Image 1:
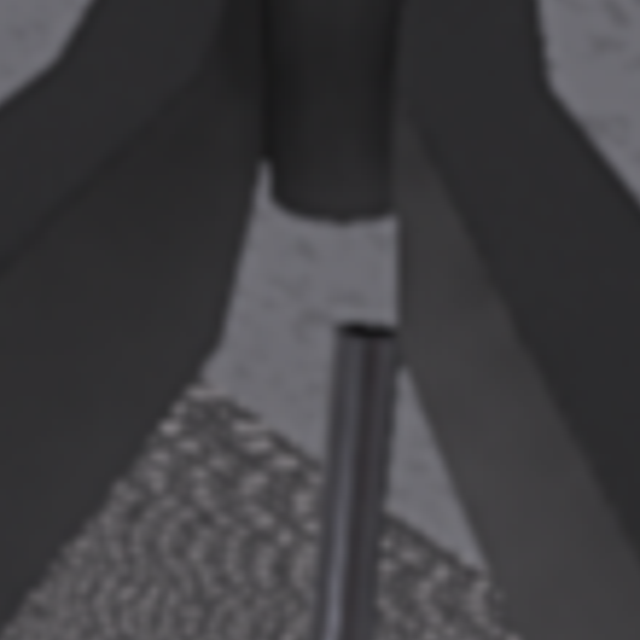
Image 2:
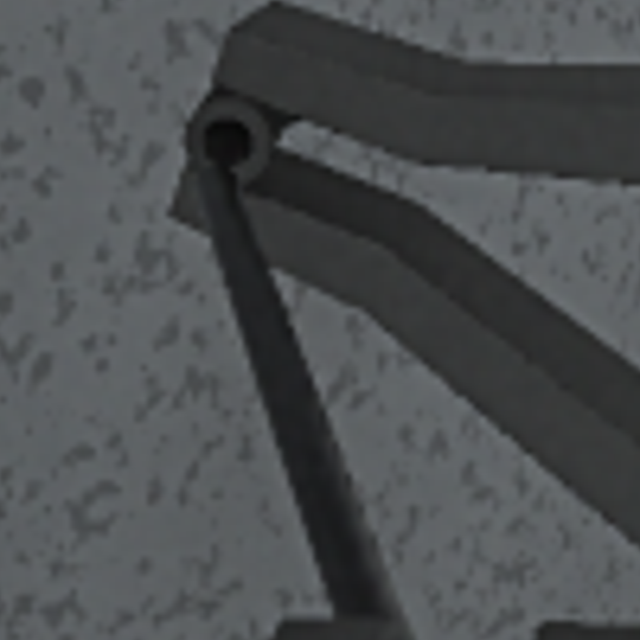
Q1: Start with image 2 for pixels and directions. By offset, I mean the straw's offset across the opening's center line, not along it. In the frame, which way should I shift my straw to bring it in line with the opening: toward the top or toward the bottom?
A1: top

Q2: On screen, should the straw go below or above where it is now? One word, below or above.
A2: above

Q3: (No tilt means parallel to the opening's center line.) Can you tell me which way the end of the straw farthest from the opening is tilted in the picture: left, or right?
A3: Right

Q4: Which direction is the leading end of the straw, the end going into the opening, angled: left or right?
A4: left

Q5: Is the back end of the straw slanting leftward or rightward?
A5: It slants rightward.
